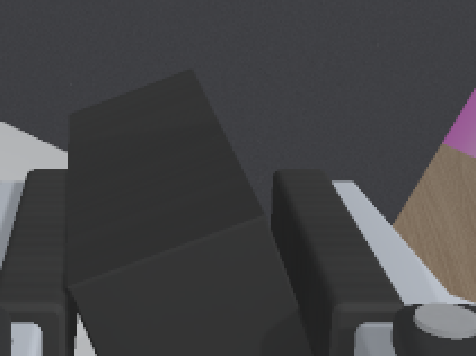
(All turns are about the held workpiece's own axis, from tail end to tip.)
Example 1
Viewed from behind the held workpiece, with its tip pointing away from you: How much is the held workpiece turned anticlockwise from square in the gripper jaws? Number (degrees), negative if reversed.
21

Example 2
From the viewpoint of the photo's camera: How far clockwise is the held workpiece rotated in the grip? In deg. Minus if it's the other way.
-21

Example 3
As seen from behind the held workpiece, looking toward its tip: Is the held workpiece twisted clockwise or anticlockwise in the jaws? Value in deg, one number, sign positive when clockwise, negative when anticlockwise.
-21
